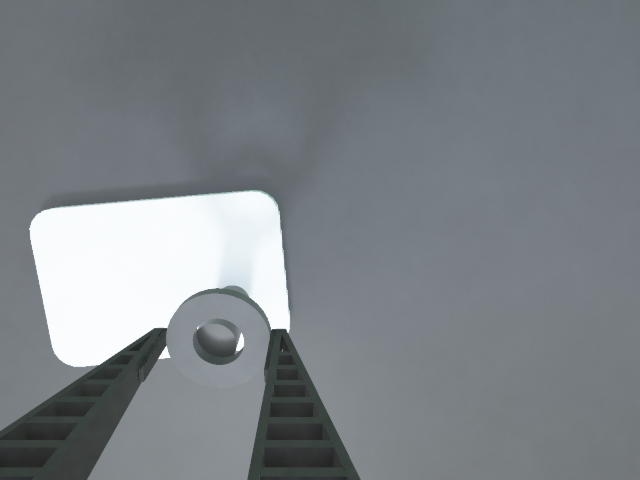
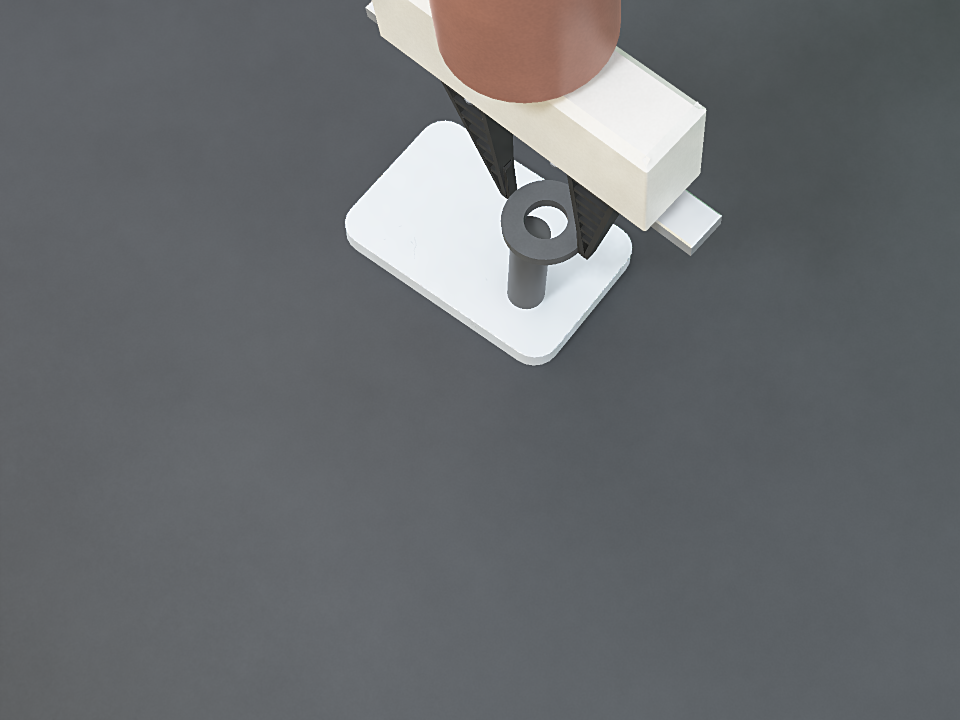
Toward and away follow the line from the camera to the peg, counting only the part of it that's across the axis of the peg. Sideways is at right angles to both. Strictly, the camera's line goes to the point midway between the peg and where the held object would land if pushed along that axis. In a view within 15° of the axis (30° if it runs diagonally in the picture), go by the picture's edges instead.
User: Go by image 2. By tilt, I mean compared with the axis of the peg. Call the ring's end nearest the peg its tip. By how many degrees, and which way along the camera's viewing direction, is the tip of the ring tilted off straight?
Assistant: 3° away from the camera
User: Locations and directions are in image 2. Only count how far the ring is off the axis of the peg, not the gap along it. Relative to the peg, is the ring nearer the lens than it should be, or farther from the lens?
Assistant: Farther
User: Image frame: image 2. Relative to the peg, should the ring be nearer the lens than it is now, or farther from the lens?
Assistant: Nearer
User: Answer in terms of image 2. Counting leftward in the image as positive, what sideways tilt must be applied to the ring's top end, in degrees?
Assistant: -5°
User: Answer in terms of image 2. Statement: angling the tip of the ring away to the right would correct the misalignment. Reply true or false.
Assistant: false
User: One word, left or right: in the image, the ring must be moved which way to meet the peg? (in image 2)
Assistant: left
